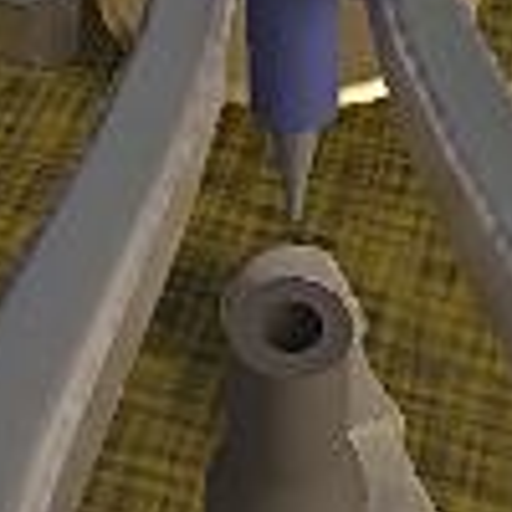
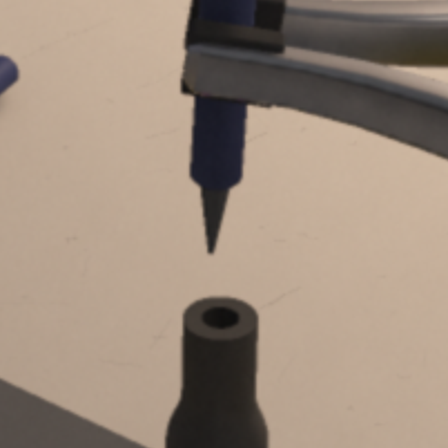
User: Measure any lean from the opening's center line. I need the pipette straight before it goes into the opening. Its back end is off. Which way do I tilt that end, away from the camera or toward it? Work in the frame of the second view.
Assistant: Away from the camera.
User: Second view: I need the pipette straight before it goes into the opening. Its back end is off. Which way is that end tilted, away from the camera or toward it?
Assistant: Toward the camera.
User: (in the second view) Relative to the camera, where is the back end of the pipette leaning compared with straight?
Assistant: Toward the camera
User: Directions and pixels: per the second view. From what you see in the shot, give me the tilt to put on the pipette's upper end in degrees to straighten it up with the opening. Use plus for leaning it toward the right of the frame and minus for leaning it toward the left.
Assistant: -2°
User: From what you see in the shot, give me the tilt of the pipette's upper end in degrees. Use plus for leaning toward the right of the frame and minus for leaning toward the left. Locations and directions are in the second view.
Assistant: 2°
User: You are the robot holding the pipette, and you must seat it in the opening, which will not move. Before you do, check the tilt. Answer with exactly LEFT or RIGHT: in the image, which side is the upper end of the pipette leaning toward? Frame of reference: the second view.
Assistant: RIGHT
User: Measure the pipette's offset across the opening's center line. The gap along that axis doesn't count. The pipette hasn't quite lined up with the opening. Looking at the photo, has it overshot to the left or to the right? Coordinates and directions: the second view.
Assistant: It has overshot to the left.
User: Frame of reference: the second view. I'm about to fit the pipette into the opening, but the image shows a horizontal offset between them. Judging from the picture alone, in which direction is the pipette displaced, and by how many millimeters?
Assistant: Left, 2.0 mm.
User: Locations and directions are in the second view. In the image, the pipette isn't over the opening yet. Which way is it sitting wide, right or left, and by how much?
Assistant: Left, 2.0 mm
